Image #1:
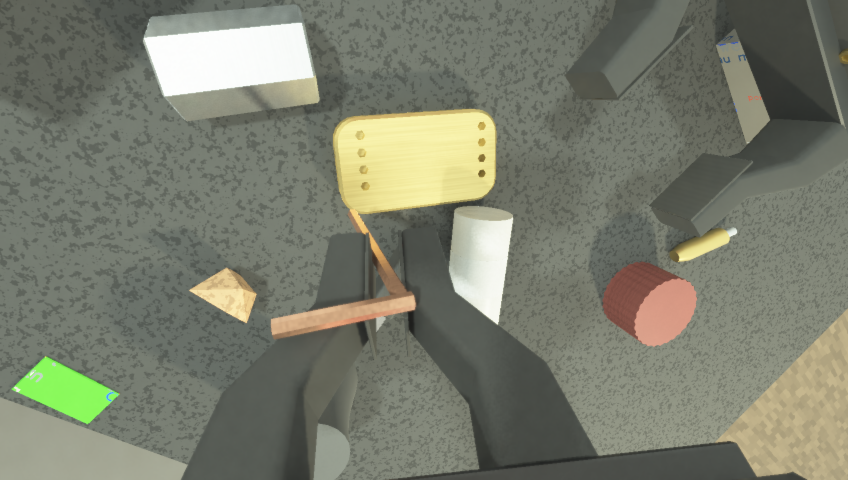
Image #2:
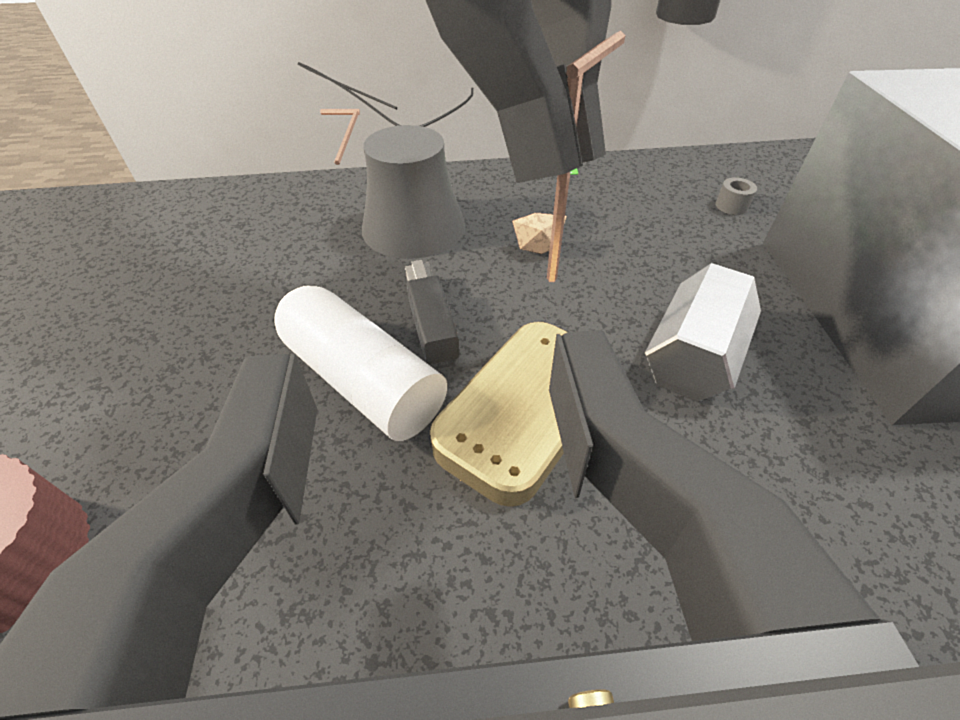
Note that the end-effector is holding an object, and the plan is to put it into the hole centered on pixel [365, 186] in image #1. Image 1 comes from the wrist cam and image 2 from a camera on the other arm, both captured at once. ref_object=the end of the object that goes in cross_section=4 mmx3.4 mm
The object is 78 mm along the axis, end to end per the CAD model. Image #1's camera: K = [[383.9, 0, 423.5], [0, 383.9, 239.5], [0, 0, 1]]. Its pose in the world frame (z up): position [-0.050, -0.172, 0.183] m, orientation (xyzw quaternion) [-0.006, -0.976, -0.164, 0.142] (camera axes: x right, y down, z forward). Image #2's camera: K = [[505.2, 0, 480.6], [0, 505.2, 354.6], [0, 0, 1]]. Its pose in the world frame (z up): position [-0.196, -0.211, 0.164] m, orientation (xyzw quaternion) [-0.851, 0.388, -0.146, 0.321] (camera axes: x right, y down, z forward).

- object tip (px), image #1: (352, 213)
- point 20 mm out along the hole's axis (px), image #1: (372, 195)
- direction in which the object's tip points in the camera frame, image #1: [-0.31, -0.31, 0.90]
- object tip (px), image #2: (551, 278)
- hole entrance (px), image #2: (545, 341)
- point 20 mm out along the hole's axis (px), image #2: (550, 305)
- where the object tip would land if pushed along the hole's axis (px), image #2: (545, 323)
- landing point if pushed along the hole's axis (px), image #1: (346, 199)

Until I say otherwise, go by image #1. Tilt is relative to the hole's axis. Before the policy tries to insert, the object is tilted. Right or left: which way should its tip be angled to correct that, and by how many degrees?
Right, 2 degrees

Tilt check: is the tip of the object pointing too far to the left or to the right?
left

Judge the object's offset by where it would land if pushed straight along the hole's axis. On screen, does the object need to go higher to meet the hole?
Yes

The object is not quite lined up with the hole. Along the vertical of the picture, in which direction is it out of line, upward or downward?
Downward

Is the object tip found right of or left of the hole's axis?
left

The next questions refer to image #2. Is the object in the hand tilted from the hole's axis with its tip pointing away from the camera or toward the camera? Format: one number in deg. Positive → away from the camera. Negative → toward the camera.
+2

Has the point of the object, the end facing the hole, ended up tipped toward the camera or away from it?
Away from it

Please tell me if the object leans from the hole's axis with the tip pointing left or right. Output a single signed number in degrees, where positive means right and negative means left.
+1

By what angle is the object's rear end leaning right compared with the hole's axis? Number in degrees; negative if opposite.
-1
